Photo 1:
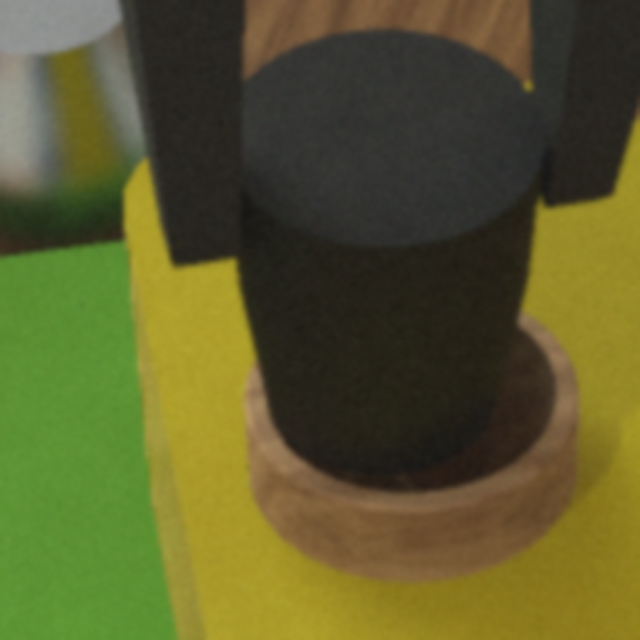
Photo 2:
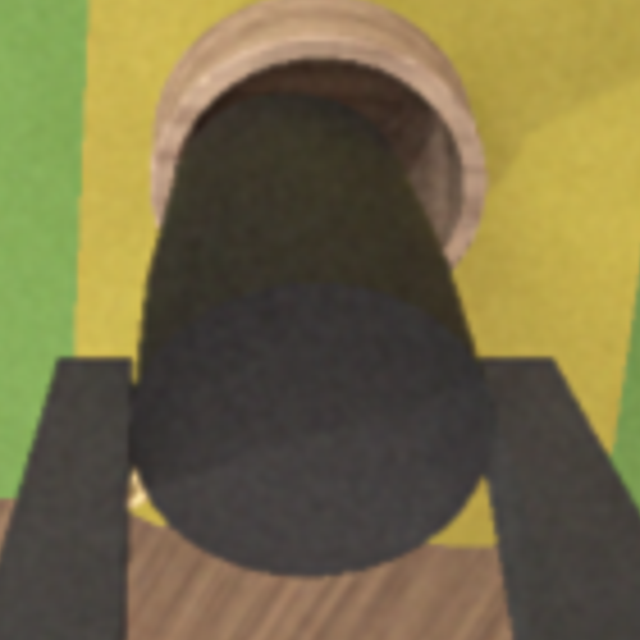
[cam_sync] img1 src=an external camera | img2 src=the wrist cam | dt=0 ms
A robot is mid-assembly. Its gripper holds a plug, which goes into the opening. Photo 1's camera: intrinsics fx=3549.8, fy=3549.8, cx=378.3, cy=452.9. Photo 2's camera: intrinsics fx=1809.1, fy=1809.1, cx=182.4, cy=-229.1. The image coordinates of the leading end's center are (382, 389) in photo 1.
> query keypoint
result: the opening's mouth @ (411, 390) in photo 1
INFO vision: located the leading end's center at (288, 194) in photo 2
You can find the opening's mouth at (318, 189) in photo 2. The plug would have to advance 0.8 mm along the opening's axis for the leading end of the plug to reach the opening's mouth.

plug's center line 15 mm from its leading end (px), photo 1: (383, 262)
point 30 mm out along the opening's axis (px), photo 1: (404, 113)
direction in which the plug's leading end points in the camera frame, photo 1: [0.00, 0.68, 0.74]
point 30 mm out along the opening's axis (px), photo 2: (343, 415)
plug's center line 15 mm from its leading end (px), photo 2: (299, 307)
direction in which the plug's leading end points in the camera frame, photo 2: [0.00, -0.35, 0.93]
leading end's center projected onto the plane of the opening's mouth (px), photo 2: (288, 190)
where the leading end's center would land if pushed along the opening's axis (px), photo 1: (382, 396)
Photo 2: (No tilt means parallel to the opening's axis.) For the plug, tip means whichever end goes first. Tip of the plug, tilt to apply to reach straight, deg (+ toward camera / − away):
-3.7°
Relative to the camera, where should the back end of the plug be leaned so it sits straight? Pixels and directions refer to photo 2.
Toward the camera
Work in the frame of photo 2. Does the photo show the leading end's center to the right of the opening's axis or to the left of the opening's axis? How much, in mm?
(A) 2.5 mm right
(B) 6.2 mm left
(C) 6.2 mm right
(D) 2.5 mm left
D
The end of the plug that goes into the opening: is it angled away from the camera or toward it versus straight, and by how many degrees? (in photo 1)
Away from the camera, 3.3°
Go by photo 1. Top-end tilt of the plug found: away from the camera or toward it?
The top end is tilted 3.3° toward the camera.
